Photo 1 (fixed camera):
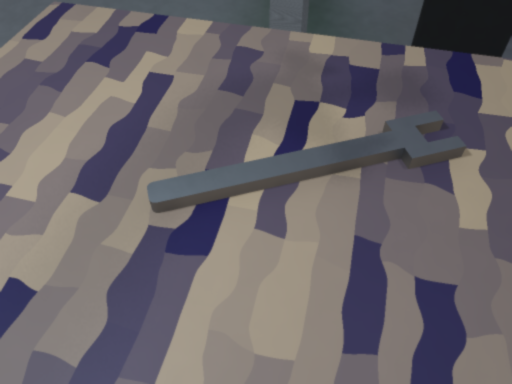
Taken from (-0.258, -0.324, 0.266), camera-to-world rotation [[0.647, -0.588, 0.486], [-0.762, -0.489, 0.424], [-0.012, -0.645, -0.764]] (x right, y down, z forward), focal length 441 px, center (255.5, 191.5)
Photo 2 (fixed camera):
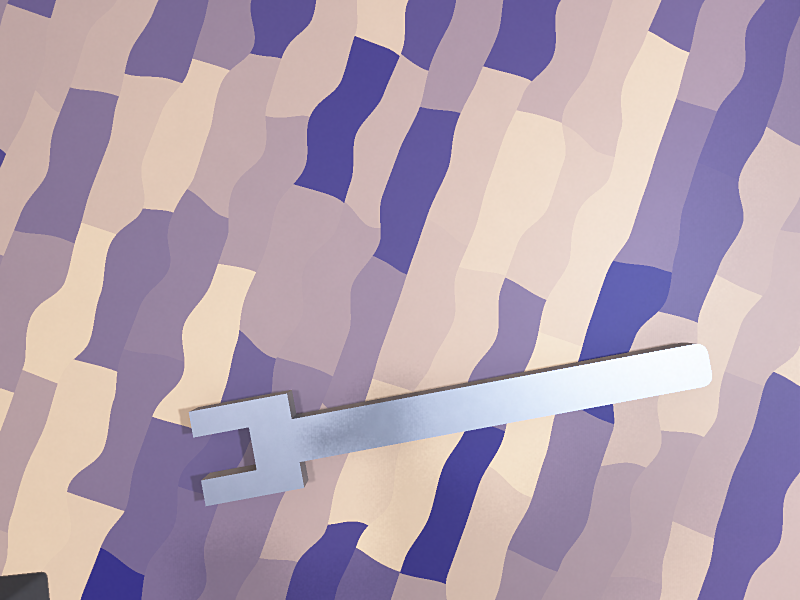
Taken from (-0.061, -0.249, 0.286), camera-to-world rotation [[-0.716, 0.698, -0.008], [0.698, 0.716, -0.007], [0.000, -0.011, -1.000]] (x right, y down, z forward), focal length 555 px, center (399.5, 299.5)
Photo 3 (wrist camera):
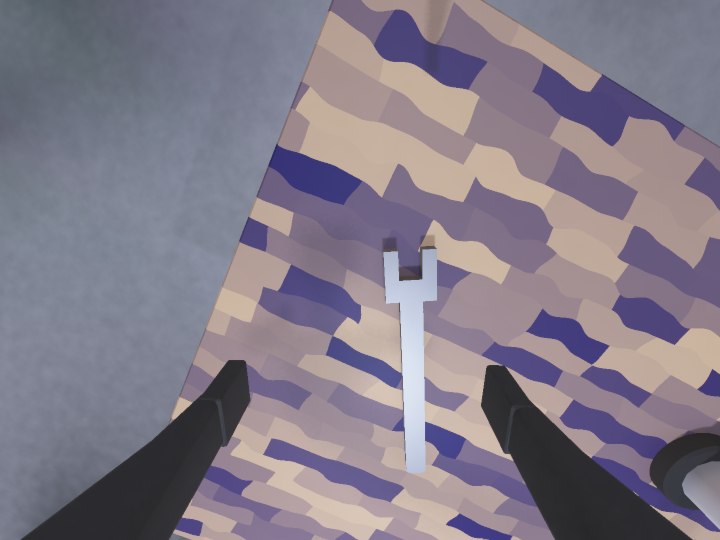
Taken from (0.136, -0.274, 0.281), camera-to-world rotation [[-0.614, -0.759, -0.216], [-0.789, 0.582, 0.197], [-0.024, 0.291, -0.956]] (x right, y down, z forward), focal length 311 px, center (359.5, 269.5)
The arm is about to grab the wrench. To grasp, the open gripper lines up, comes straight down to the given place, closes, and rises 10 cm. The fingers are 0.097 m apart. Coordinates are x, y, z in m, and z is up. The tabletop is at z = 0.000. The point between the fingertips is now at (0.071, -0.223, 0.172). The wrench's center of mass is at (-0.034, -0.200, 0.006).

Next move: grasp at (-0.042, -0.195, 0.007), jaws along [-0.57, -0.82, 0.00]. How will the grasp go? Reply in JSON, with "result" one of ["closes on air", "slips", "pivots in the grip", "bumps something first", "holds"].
{"result": "holds"}
